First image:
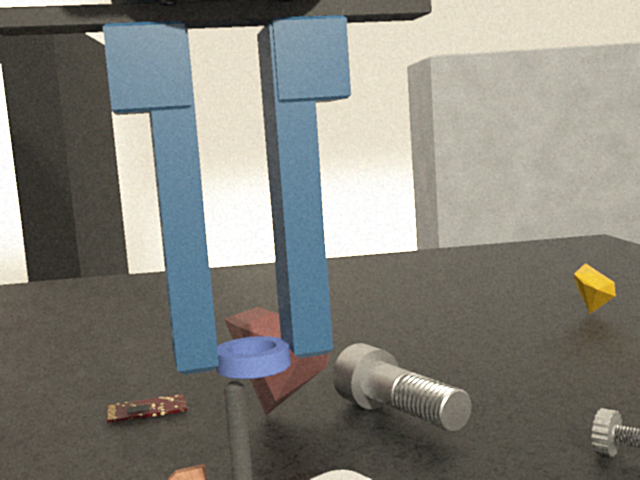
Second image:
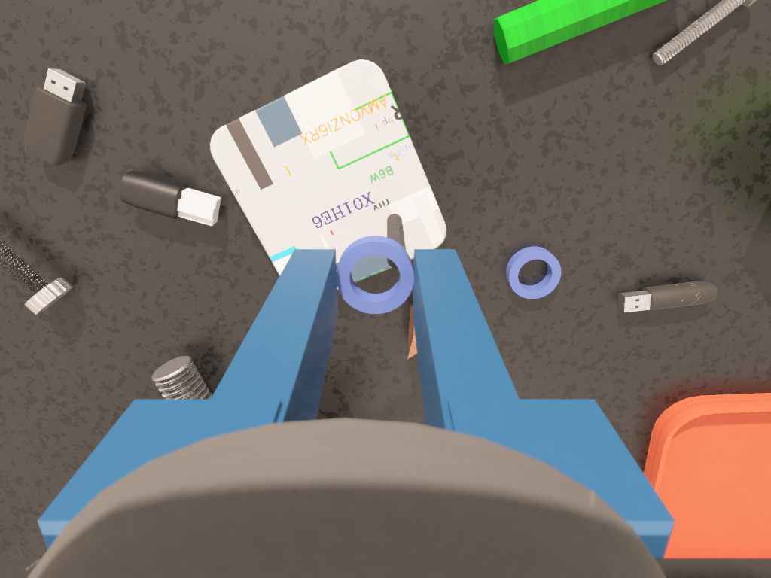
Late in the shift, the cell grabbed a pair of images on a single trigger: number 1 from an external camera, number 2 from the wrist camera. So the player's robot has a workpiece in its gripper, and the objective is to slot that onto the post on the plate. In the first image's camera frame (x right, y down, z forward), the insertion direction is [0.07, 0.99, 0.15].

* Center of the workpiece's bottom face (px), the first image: (253, 366)
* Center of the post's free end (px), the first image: (233, 382)
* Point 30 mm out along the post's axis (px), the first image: (225, 290)
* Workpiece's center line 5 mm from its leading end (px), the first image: (252, 351)
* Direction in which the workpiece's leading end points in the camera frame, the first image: [0.07, 0.99, 0.15]
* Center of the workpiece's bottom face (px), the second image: (375, 271)
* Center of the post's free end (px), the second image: (397, 261)
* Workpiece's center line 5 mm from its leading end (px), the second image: (375, 276)
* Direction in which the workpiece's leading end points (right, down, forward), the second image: [0.00, -0.38, 0.92]
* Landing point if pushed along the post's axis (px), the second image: (375, 267)
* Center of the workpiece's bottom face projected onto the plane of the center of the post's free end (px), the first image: (254, 377)
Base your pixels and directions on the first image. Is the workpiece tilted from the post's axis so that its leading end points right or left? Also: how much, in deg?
0.0°
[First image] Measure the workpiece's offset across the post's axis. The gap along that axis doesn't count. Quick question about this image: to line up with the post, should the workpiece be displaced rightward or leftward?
It should be displaced leftward.
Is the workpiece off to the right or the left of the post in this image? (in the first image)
The right
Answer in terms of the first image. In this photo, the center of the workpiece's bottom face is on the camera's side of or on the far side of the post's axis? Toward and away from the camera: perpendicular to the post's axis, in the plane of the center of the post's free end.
Far side
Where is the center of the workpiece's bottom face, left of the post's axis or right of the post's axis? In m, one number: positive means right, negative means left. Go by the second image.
-0.0070
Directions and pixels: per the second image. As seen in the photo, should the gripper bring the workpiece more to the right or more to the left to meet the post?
It should bring it more to the right.
